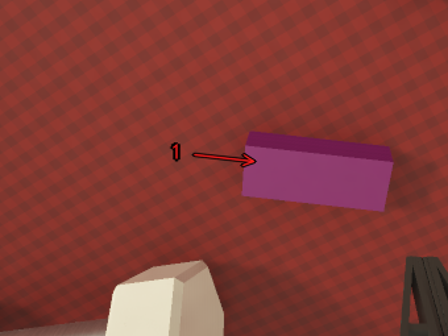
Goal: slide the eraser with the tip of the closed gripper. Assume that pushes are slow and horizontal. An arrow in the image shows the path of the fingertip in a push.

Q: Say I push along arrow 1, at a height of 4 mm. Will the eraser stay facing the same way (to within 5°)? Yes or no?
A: Yes
